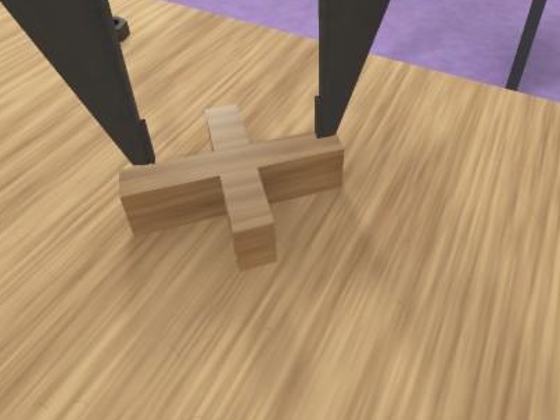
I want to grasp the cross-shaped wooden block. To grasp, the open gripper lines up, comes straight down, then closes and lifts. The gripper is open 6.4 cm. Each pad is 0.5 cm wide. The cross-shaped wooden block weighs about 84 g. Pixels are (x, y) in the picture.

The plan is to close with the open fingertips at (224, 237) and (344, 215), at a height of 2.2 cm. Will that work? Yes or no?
Yes
